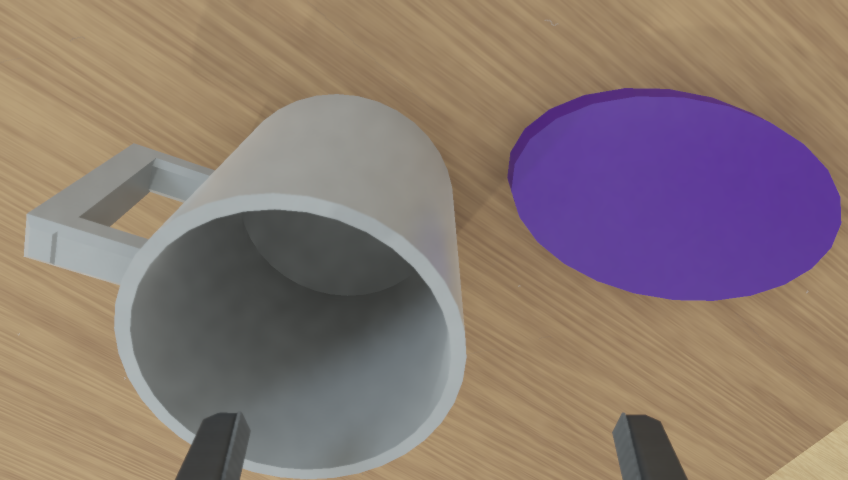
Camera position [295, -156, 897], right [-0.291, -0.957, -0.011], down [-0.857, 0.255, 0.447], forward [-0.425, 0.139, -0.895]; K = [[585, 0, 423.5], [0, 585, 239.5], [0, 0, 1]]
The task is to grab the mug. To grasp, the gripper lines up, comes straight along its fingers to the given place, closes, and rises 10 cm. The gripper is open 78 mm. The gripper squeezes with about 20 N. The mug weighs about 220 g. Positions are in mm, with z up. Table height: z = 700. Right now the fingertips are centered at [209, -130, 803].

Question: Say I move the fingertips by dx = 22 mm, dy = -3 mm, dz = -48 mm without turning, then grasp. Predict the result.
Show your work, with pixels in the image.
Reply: Open fingertips: [272, 228] and [564, 228]
Their height above the table: 55 mm
Way in: clear.
The fingers overlap it by 37 mm from their tips.
Width at the pads: 8 mm
Once gripped, the pads press on it about 5° from head-on.
Weight: about 220 g
Center of mass: [308, 246]
The pads can hold that.
Answer: It's held firmly, and lifts cleanly.
